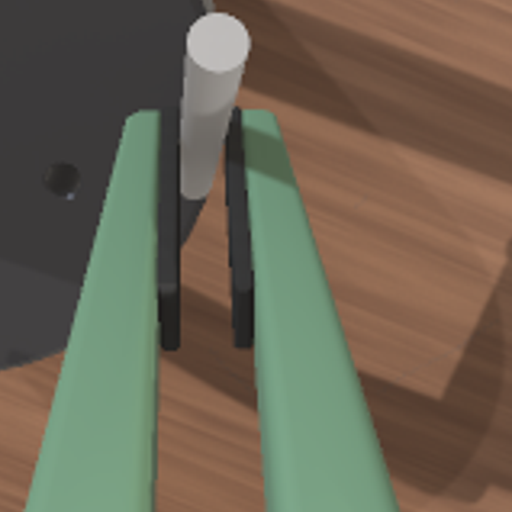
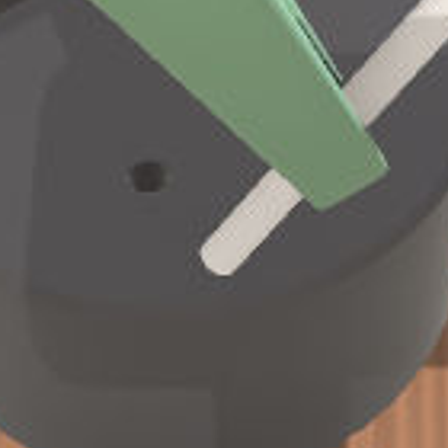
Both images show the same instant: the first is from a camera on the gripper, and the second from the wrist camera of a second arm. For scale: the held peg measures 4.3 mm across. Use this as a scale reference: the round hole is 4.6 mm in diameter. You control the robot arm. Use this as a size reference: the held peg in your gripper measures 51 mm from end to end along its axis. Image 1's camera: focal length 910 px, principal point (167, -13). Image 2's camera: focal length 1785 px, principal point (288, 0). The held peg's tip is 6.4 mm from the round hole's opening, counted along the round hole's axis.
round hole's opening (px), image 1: (63, 180)
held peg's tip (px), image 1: (194, 181)
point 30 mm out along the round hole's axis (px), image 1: (19, 304)
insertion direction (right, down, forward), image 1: [0.03, -0.19, 0.98]
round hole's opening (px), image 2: (148, 176)
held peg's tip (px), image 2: (217, 259)
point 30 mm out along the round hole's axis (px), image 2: (134, 13)
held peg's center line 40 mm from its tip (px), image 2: (435, 18)
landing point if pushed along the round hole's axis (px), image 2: (218, 289)
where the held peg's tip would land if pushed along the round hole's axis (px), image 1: (194, 161)

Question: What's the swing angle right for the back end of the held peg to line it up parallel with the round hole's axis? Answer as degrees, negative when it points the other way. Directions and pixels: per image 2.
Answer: -33

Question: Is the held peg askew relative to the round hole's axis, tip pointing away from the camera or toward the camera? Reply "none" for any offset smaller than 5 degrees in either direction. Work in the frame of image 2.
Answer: toward

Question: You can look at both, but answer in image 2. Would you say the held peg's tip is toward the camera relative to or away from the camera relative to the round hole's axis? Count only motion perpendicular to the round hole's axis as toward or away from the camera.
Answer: toward

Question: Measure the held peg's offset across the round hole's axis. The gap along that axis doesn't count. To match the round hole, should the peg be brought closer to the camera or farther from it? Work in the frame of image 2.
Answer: Farther

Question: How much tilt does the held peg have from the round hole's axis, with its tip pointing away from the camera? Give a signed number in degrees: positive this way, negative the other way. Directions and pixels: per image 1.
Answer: 34
